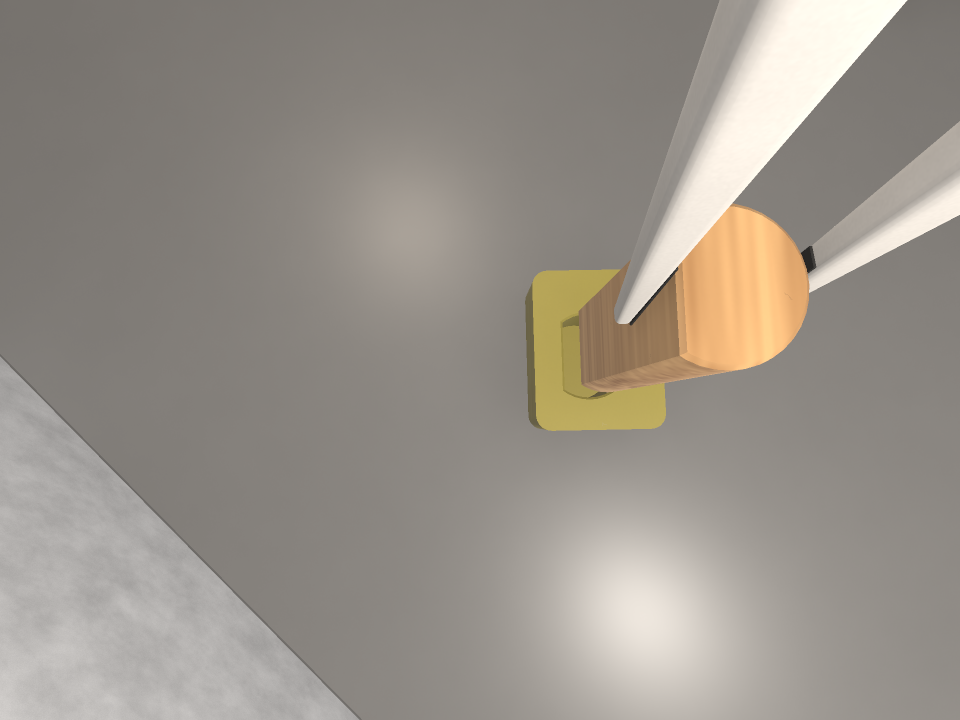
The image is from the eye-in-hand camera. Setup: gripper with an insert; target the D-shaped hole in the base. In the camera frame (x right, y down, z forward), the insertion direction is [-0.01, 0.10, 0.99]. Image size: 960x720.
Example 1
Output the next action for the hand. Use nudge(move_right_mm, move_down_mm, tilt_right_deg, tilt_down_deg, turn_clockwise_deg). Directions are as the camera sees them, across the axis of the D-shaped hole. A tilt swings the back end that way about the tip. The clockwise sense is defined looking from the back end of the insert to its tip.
nudge(-0.7, 0.1, 0, 0, 0)
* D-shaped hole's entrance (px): [588, 355]
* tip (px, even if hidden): [604, 347]
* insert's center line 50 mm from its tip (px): [641, 328]
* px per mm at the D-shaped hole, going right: 2.2
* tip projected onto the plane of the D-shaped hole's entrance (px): [590, 355]
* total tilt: 0.1°
